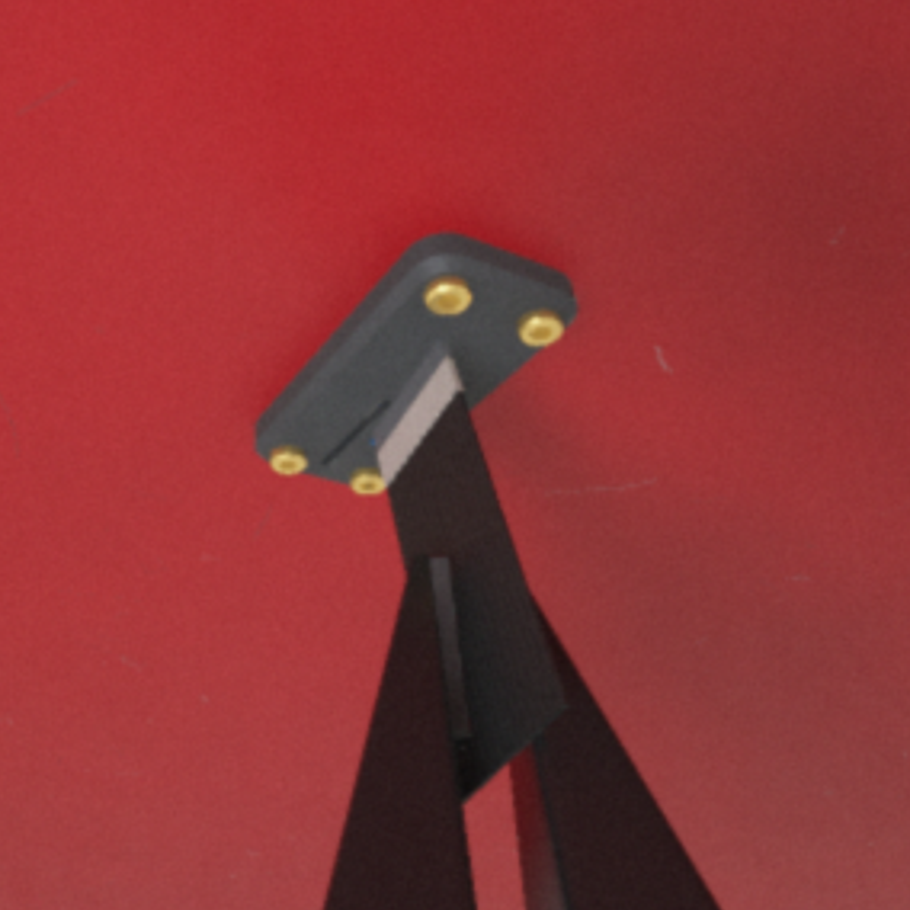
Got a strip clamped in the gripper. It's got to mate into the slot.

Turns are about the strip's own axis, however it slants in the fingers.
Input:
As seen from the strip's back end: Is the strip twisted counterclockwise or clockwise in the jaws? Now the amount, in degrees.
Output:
Clockwise, 25°
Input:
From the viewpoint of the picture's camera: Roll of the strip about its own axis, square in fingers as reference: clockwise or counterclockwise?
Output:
Clockwise
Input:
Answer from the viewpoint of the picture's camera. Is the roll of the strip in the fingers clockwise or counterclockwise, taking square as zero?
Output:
Clockwise
